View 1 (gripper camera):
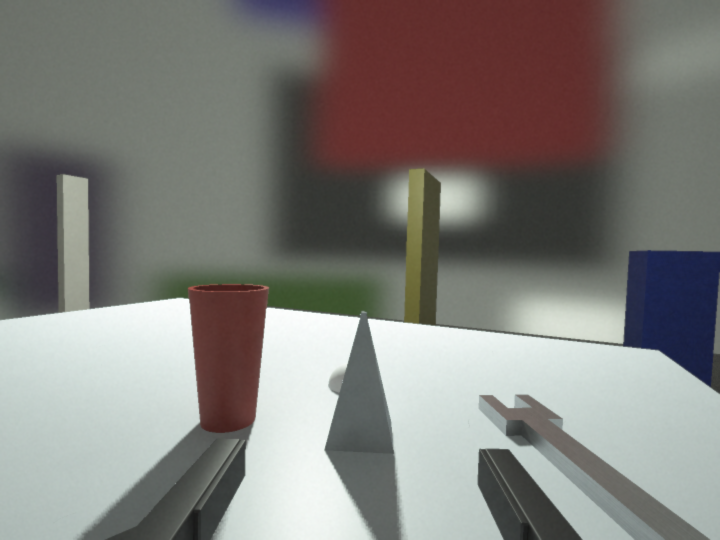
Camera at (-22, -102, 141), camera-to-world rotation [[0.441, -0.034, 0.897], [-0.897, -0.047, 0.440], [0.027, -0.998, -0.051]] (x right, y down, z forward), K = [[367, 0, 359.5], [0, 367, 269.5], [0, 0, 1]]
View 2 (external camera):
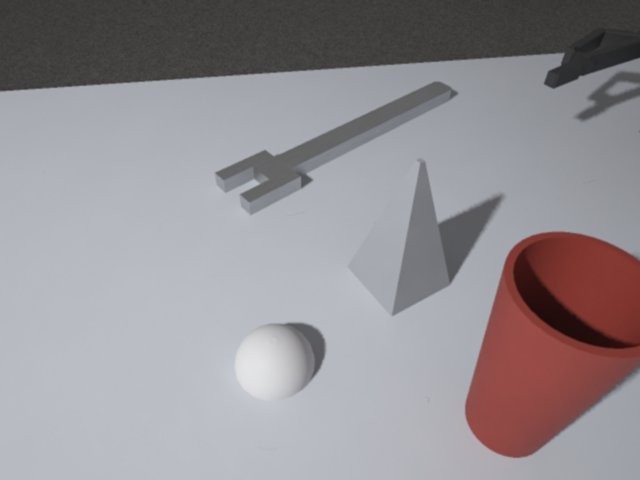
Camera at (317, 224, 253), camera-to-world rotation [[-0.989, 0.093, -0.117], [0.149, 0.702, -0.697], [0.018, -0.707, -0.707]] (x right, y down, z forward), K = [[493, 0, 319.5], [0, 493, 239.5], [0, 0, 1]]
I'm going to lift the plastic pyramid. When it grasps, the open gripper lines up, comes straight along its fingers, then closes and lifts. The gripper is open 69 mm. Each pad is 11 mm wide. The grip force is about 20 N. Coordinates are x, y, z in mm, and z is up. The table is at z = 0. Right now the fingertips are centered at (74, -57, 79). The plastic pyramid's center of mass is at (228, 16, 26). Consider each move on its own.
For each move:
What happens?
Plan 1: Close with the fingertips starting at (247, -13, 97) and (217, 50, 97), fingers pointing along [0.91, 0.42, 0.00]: It's held firmly, and lifts cleanly.
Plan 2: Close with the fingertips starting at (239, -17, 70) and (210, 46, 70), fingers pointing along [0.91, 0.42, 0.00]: It's held firmly, and lifts cleanly.
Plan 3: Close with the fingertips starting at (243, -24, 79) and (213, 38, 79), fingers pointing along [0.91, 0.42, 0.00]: It's held firmly, and lifts cleanly.
